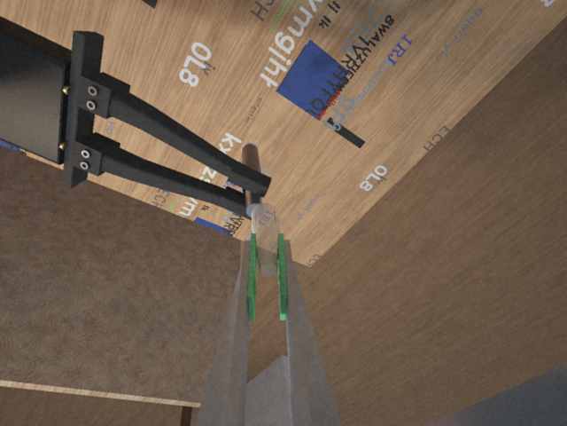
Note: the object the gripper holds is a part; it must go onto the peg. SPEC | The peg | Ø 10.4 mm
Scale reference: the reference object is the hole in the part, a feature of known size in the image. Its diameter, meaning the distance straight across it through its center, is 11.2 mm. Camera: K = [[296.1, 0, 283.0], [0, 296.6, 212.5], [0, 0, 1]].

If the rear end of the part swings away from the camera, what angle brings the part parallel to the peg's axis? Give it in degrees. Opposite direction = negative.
1
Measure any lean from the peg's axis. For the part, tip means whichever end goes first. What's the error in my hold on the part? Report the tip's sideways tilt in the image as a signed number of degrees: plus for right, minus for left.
2°
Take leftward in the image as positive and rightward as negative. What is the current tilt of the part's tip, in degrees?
-2°
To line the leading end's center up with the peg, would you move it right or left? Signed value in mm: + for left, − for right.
5.6
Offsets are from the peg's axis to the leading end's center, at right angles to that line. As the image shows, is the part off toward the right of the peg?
Yes
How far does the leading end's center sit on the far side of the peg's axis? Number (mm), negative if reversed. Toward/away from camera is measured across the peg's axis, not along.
-3.4
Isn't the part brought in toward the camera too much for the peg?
Yes
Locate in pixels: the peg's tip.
(255, 210)
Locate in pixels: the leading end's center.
(265, 213)
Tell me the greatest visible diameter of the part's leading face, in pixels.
27
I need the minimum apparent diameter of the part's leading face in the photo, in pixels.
22
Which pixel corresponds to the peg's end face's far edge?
(255, 217)
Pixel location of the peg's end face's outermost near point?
(254, 203)
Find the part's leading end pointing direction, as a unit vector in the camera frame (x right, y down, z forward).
[-0.09, -0.54, 0.84]
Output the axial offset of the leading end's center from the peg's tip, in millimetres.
9.3
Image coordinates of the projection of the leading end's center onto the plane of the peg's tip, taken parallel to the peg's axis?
(263, 205)
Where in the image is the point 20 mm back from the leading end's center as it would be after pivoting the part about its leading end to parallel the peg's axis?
(268, 236)
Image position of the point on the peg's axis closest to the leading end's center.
(255, 219)
